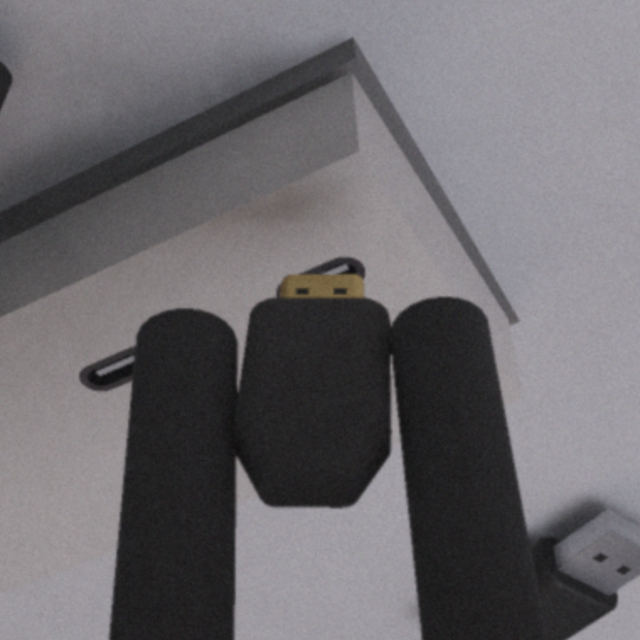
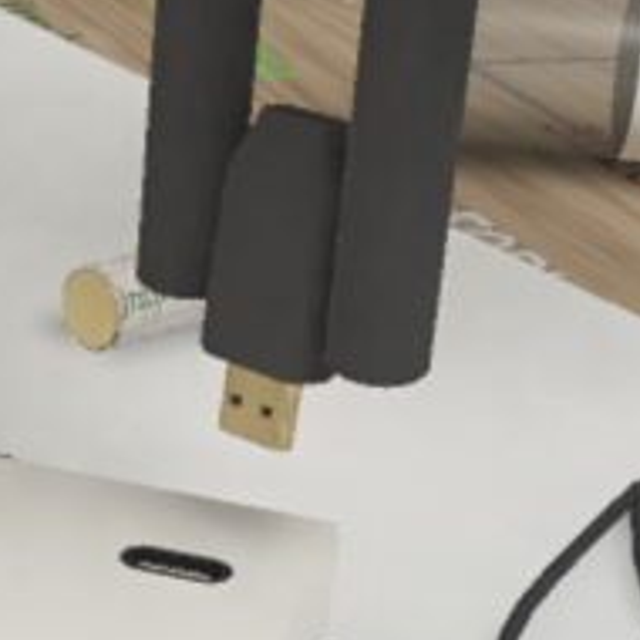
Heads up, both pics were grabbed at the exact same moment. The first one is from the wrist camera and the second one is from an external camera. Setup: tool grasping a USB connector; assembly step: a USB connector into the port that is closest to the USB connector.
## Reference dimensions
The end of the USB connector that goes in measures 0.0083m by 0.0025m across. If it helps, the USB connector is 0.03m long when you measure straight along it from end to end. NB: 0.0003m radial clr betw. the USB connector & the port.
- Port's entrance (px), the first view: x=320, y=282
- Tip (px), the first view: x=322, y=283
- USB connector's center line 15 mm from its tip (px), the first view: x=316, y=375
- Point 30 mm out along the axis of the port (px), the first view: x=332, y=503
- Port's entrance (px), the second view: x=176, y=564
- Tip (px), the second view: x=254, y=439
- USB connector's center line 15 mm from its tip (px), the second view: x=280, y=279
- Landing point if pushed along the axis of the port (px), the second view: x=245, y=533
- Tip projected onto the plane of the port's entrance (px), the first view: x=319, y=219
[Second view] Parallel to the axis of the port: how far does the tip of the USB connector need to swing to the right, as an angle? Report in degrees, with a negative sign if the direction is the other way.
3.6
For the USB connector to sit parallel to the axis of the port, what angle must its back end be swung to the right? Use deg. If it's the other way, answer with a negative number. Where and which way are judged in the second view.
-3.6
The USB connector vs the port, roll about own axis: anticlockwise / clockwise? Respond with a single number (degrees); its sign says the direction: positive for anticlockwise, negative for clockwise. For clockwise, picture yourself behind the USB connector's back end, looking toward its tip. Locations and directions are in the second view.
-27.6
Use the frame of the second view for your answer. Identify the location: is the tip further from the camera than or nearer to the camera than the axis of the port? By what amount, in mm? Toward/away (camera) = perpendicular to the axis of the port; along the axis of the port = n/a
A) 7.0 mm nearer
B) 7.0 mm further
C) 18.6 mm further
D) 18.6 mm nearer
B
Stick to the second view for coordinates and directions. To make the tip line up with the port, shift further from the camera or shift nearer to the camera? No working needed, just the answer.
Nearer
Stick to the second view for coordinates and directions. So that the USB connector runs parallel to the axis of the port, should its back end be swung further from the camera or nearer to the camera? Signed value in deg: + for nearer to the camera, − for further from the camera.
10.6
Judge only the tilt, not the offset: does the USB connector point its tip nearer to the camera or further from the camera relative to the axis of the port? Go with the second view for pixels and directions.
Nearer
